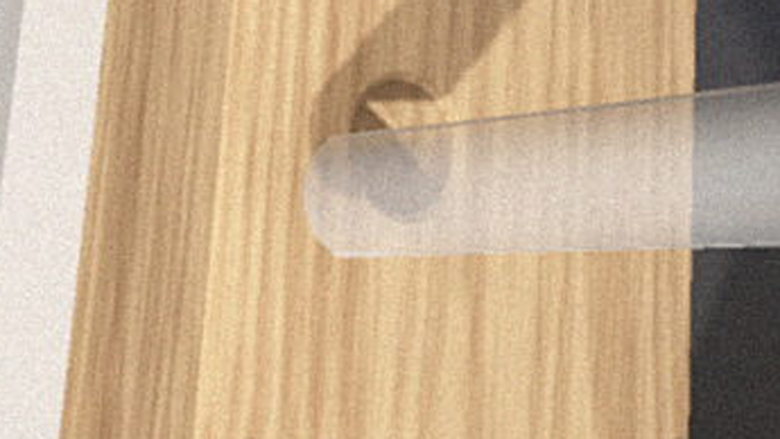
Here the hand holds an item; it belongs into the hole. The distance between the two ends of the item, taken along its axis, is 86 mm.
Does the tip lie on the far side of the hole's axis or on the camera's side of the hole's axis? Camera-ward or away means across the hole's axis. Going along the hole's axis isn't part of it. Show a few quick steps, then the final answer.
Tip at (338, 196), hole at (409, 146)
Gap along the axis ≈ 6.8 mm
Pushed straight in, it lands at (305, 198)
Its miss has a component of 107.8 px towards the camera
Scale that way ≈ 6.05 px/mm
Offset = 107.8 / 6.05 = 17.8 mm
So: Camera's side

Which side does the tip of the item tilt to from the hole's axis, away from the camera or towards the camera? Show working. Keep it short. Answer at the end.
Tip at (338, 196)
50 mm back along its center line: (757, 165)
If it were straight, that would be at (693, 171)
The difference has a component of 76.7 px away from the camera
At about 6.7 px/mm, that's 76.7 / 6.7 = 11.4 mm
Its tail end leans asin(11.4 / 50) = 13° that way, so its tip points towards the camera
So: Towards
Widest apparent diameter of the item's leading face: 109 px
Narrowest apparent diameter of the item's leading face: 69 px
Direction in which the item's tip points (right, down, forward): [-0.76, 0.10, 0.64]
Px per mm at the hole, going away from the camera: 5.6
